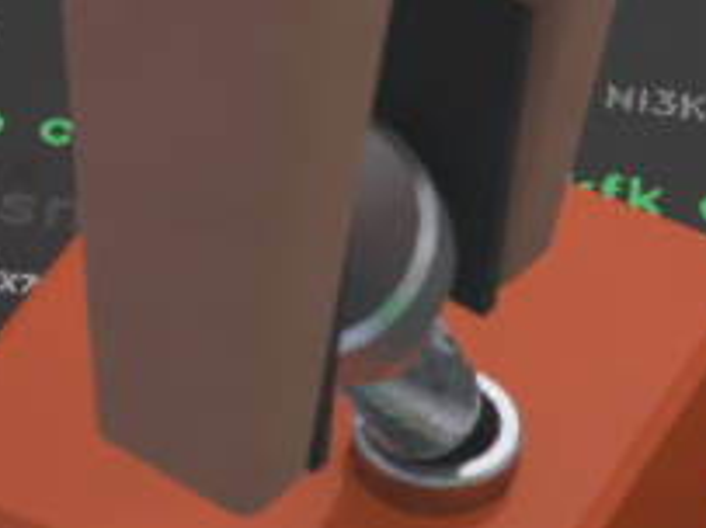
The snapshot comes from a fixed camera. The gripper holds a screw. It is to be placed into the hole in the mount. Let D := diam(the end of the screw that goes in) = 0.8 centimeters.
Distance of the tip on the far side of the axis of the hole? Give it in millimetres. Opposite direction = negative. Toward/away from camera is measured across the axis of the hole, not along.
-0.6

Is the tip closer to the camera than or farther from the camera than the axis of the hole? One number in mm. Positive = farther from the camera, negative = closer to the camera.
-0.6

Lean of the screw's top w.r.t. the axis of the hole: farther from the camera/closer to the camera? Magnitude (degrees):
closer, 31°

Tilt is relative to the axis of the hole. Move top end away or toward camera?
away

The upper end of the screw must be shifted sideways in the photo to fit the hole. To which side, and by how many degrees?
Right, 12°

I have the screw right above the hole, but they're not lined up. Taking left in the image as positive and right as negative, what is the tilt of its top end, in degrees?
12°
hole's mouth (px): (438, 420)
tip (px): (422, 402)
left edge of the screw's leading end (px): (365, 399)
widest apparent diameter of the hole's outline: 129 px
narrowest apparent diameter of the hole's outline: 92 px
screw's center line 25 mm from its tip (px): (350, 296)
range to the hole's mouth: 31.9 cm
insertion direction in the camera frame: [-0.02, 0.60, 0.80]
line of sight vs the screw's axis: 18°
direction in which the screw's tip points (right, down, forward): [0.25, 0.13, 0.96]
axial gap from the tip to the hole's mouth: 2.1 mm
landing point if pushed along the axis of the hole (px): (419, 425)
